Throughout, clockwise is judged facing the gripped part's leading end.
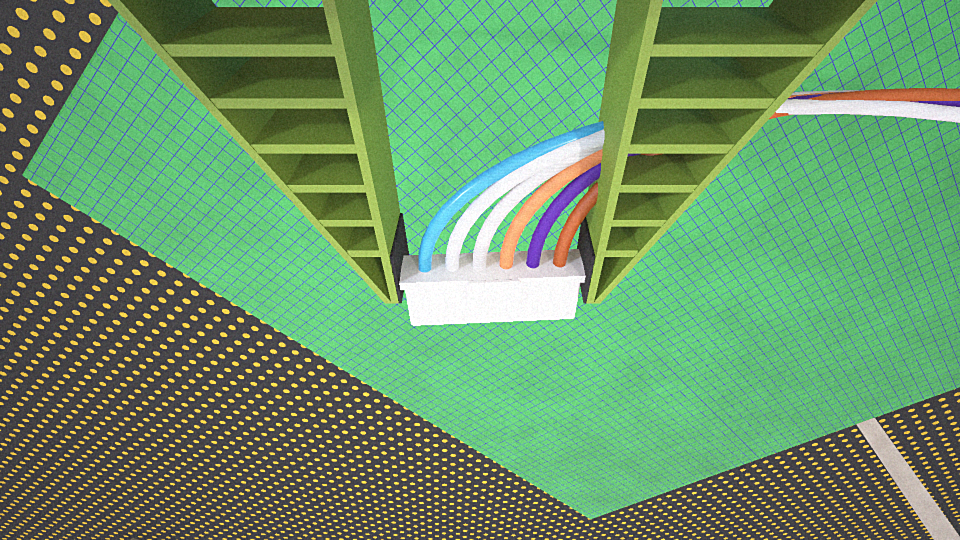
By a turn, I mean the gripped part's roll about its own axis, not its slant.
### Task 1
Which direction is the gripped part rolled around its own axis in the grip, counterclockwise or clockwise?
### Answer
clockwise
